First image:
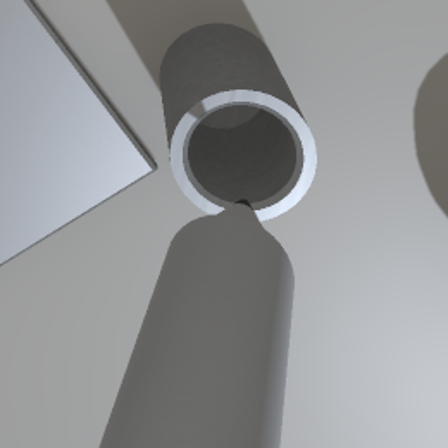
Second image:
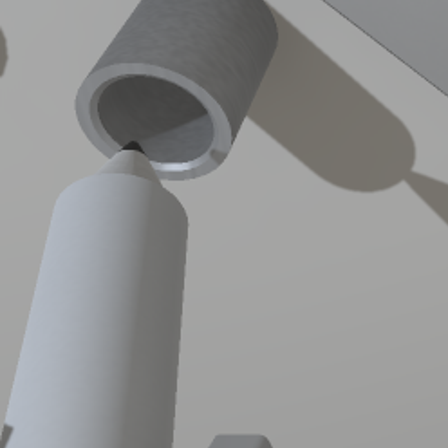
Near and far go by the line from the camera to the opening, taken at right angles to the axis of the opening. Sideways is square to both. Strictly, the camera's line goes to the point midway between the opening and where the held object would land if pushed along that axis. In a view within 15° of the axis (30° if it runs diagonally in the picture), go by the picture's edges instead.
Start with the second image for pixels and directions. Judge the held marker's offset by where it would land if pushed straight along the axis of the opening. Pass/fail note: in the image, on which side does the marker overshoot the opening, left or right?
Left

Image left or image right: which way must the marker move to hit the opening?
Image right

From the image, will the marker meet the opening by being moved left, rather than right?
No

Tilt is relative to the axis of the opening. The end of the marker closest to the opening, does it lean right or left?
It leans left.

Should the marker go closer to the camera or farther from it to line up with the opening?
Farther

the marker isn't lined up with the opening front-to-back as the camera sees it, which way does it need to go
back, away from the camera
